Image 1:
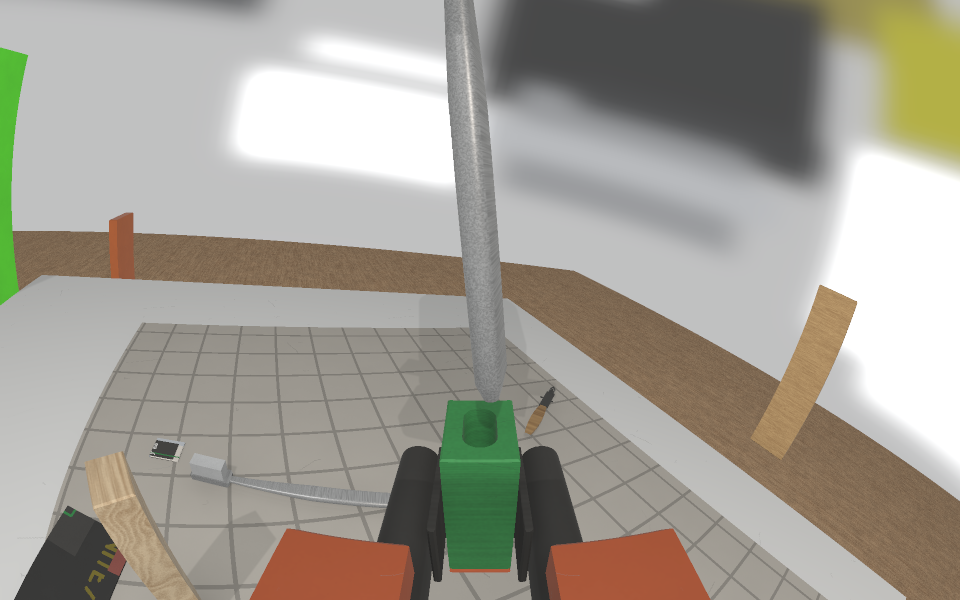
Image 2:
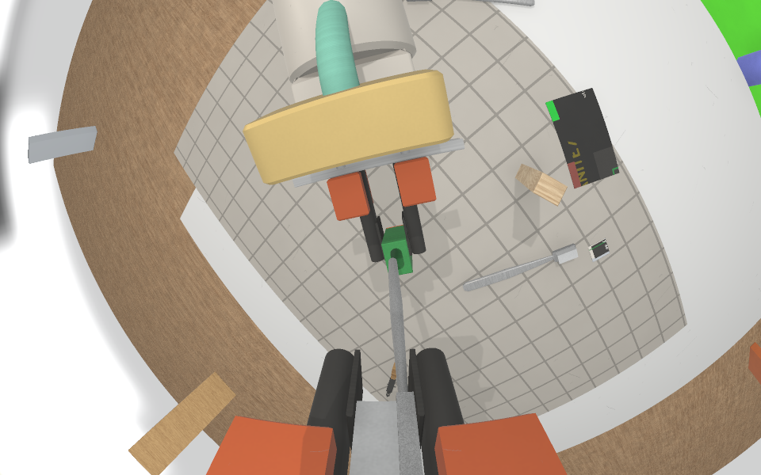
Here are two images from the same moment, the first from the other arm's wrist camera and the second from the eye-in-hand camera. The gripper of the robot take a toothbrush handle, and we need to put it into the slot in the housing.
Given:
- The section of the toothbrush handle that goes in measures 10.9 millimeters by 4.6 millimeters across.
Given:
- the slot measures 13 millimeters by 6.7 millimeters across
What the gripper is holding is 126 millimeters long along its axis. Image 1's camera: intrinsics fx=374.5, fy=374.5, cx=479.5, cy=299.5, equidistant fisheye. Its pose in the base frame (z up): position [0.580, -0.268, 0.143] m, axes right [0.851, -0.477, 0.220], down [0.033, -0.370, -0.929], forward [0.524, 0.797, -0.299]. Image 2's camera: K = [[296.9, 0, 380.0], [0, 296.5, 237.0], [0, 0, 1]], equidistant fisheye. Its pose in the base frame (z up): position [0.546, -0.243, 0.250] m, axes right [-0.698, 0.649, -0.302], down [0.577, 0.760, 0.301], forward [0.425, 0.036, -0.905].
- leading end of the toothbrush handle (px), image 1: (493, 393)
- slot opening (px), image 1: (480, 426)
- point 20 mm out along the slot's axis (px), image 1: (480, 332)
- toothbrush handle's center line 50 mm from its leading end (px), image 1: (468, 105)
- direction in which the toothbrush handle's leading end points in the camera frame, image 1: [0.08, 0.95, 0.30]
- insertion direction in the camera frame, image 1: [0.00, 0.96, 0.29]
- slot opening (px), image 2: (397, 259)
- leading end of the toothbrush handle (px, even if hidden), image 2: (392, 264)
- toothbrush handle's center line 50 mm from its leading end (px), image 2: (396, 308)
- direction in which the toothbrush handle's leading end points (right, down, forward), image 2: [0.01, -0.26, 0.97]
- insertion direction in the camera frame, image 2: [0.09, -0.28, 0.96]
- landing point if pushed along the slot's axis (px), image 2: (393, 259)
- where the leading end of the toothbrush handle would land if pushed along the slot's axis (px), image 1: (492, 426)

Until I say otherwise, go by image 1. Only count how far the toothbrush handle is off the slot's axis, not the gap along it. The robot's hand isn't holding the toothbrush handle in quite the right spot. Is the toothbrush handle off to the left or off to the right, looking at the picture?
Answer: It's off to the right.

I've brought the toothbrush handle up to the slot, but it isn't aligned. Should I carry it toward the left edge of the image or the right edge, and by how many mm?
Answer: The left edge, 2.4 mm

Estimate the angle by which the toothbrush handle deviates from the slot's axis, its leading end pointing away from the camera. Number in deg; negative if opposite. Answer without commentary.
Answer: 0

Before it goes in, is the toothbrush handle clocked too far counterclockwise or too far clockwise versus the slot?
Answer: clockwise

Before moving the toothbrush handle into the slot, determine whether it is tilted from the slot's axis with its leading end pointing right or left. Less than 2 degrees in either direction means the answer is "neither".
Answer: right

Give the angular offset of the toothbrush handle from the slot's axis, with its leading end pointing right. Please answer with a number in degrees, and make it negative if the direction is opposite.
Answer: 5

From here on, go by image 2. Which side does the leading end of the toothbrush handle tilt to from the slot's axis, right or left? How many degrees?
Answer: left, 4 degrees
